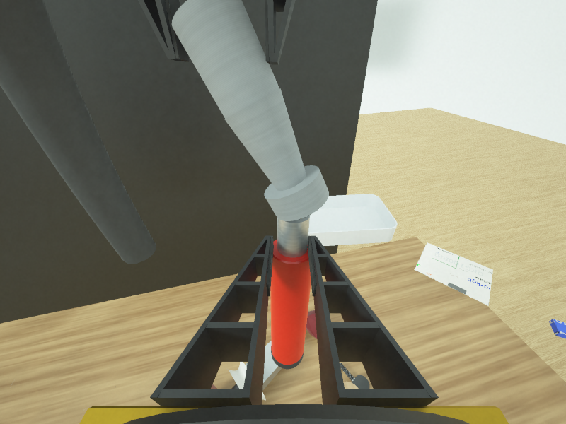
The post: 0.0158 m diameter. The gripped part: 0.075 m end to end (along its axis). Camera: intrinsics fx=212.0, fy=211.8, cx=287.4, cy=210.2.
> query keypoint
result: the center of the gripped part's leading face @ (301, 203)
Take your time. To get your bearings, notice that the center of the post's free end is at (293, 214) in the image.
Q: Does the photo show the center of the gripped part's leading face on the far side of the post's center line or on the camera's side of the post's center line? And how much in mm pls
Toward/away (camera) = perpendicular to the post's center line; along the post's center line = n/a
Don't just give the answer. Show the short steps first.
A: Leading end at (301, 203), post at (293, 214)
Gap along the axis ≈ 6.1 mm
Pushed straight on, it lands at (301, 214)
Its miss has a component of 0.4 px away from the camera
Scale that way ≈ 0.99 px/mm
Offset = 0.4 / 0.99 = 0.4 mm
Answer: far side, 0.4 mm

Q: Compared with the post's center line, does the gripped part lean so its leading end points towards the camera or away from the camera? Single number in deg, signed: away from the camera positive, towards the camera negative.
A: 4

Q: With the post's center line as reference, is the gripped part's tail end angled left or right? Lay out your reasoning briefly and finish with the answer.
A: Leading end at (301, 203)
50 mm back along its center line: (246, 93)
If it were straight, that would be at (310, 78)
The difference has a component of 62.2 px left
At about 2.75 px/mm, that's 62.2 / 2.75 = 22.6 mm
Its tail end leans asin(22.6 / 50) = 27° that way, so its leading end points right
Answer: left

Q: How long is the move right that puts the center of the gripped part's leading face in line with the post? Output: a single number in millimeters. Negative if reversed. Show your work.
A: Leading end at (301, 203), post at (293, 214)
Gap along the axis ≈ 6.1 mm
Pushed straight on, it lands at (301, 214)
Its miss has a component of 7.4 px right
Scale that way ≈ 2.07 px/mm
Offset = 7.4 / 2.07 = 3.6 mm
Answer: -3.6
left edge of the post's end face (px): (277, 213)
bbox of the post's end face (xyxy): [277, 207, 310, 222]
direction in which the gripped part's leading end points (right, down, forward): [0.43, 0.78, 0.45]
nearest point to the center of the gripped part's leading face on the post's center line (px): (294, 203)
